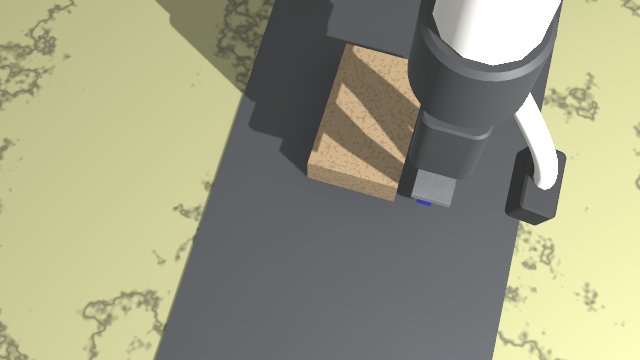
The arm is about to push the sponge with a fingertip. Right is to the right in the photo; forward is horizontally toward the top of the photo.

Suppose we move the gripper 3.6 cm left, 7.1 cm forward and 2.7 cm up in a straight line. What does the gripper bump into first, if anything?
The sponge
